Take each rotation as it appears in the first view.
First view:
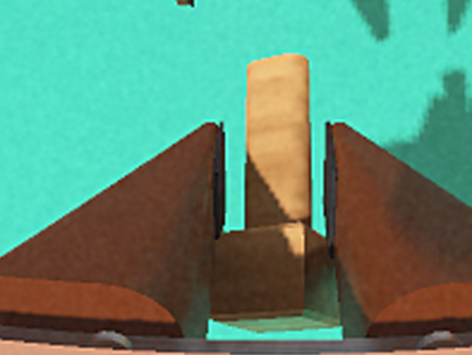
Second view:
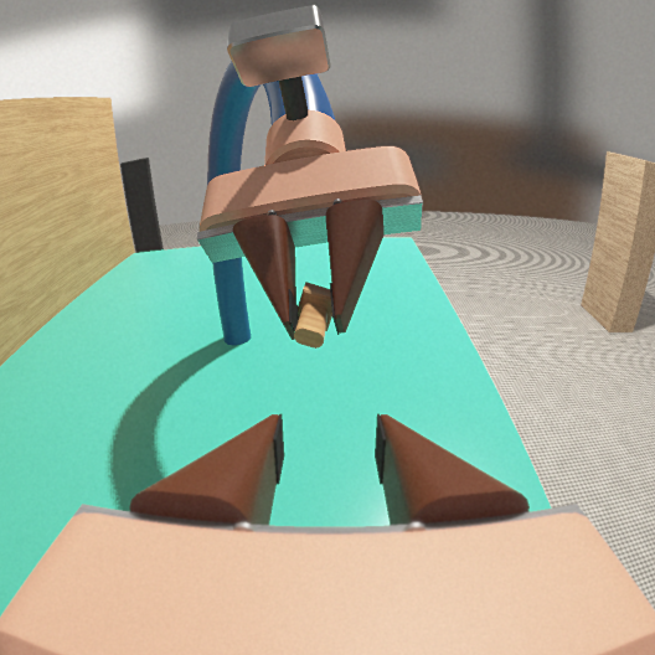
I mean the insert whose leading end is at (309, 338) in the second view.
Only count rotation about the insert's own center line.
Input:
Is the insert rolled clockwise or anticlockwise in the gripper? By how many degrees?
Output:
Anticlockwise, 26°
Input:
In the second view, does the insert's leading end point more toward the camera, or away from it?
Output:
Toward
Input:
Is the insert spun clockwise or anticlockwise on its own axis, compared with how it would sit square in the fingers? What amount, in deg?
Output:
Anticlockwise, 26°
